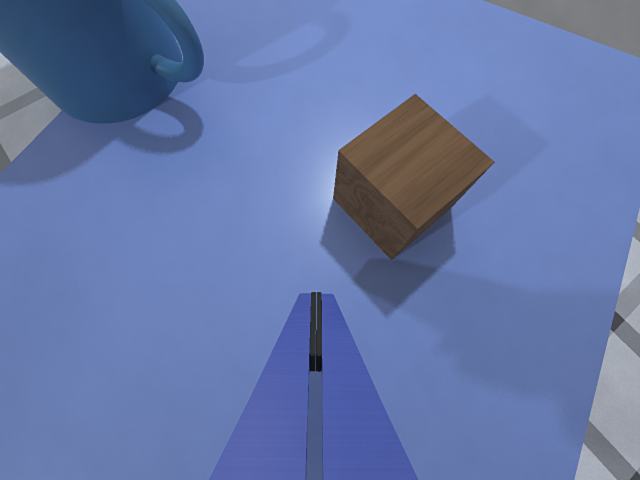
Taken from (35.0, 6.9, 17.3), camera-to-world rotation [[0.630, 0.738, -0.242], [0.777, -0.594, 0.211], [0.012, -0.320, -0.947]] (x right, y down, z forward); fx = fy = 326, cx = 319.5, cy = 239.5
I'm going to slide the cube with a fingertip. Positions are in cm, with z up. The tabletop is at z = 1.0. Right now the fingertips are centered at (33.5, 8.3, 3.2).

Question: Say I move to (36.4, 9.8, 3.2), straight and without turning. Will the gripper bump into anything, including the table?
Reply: No

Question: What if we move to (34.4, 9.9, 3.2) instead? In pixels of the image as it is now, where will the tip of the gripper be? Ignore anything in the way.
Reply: (359, 291)

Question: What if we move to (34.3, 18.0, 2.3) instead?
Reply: (475, 195)

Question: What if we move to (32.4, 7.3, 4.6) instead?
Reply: (280, 288)

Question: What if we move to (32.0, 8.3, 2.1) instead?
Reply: (297, 277)

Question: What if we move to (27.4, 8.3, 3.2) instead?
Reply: (236, 200)
